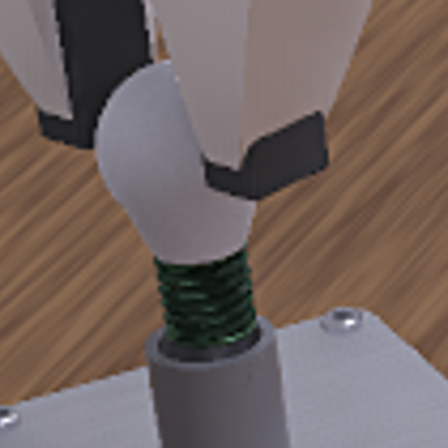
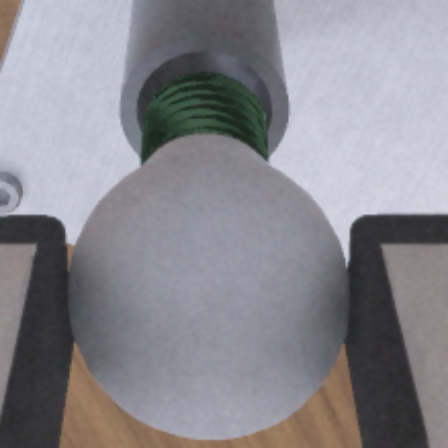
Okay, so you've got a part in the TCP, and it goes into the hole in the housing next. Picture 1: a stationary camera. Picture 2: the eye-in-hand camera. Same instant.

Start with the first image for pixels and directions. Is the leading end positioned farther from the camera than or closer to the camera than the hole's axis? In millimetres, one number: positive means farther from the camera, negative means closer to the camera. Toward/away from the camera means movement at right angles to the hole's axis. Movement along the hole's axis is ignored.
0.4
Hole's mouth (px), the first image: [209, 339]
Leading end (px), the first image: [212, 330]
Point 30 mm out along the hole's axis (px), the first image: [176, 122]
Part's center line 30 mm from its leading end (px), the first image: [178, 112]
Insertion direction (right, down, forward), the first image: [0.06, 0.89, 0.44]
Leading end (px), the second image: [203, 122]
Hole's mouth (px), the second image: [204, 111]
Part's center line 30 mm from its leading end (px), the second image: [208, 331]
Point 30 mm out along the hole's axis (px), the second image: [206, 313]
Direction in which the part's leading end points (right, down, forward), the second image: [0.05, -0.44, 0.90]
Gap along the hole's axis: 1.1 mm
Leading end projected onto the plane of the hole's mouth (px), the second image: [203, 117]
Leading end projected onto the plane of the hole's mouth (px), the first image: [213, 338]
